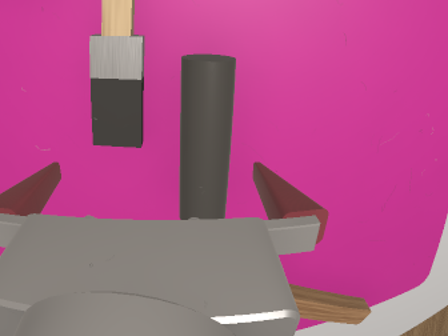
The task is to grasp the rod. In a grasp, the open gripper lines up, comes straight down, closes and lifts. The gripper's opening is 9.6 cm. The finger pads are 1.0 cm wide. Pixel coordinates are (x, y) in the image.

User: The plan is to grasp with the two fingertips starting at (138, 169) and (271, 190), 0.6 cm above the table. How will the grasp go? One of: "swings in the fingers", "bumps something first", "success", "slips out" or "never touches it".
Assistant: success
